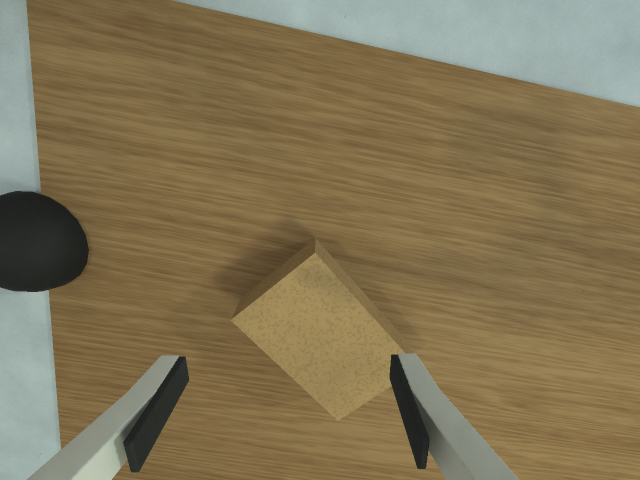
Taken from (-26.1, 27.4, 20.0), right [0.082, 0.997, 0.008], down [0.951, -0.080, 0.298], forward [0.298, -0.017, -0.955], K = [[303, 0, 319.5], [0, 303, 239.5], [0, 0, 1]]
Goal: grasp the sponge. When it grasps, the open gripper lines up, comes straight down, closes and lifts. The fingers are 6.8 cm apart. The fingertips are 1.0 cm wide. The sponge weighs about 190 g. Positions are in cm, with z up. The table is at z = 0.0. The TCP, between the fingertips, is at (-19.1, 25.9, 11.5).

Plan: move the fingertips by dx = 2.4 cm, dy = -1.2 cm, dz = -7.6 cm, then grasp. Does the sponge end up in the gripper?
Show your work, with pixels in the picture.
Open fingertips: (228, 313) and (342, 312)
Their height above the table: 3.9 cm
Way in: clear.
Between the pads: nothing. They close 0.9 cm short of it.
Answer: No.
